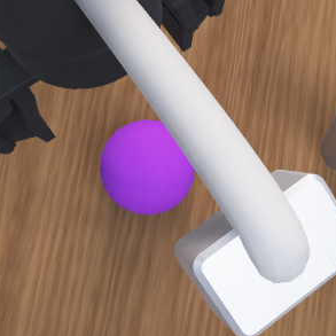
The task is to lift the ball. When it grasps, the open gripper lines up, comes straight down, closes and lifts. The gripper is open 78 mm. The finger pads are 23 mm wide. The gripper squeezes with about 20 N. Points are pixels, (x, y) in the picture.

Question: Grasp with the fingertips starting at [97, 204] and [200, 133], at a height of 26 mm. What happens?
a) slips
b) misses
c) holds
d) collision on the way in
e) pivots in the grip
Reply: c
